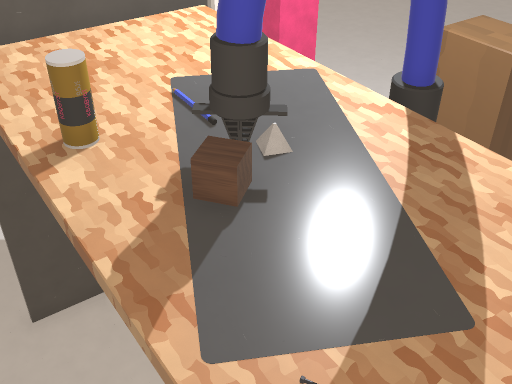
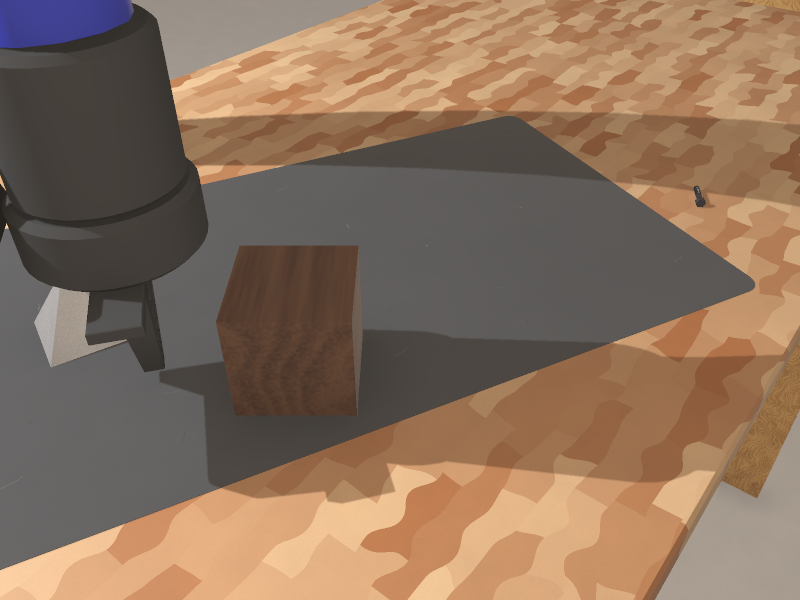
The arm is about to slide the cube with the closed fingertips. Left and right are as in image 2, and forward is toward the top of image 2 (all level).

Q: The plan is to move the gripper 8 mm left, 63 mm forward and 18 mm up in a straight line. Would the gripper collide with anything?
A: No
